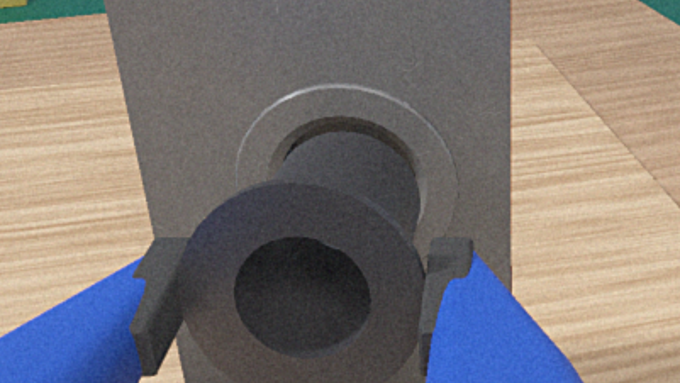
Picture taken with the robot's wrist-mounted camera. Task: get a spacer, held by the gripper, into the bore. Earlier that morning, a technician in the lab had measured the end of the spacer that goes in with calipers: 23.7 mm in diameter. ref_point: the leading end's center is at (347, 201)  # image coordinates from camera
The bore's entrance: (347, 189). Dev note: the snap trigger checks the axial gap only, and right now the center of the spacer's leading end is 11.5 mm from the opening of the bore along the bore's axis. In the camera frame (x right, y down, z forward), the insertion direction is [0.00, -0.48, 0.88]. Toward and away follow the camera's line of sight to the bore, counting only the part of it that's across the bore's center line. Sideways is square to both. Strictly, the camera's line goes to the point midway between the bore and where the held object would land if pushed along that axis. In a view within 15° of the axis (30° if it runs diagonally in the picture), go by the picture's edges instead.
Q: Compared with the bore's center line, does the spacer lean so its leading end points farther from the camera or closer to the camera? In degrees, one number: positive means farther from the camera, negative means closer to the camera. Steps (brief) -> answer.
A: If it were straight, the spacer would be seen about 31° from end-on
It's seen about 24° from end-on
Its back end leans 31 - 24 = 7° closer to the camera, so its leading end points farther from the camera
So: 7

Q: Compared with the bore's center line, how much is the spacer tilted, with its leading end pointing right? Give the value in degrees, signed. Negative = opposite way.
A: 3

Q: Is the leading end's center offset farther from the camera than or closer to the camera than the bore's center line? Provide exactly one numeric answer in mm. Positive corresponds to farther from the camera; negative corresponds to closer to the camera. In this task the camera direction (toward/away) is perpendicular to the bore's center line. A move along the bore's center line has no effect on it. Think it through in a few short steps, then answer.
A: Leading end at (347, 201), bore at (347, 189)
Gap along the axis ≈ 11.5 mm
Pushed straight in, it lands at (357, 168)
Its miss has a component of 23.0 px closer to the camera
Scale that way ≈ 5.03 px/mm
Offset = 23.0 / 5.03 = 4.6 mm
So: -4.6

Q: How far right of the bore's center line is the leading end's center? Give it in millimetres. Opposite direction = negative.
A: 0.7
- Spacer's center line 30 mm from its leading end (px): (308, 285)
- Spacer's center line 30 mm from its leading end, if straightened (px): (312, 310)
